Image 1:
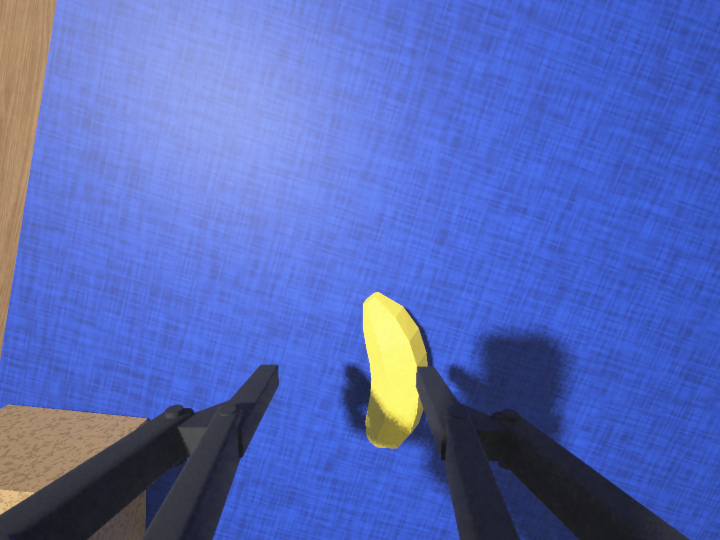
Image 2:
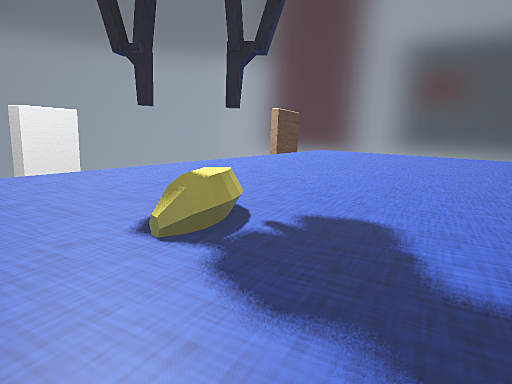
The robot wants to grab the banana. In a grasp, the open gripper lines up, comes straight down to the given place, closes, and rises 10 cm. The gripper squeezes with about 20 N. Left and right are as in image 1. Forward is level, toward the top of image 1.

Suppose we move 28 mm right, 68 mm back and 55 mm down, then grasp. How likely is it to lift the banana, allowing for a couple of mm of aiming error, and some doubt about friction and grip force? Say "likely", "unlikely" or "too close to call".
too close to call
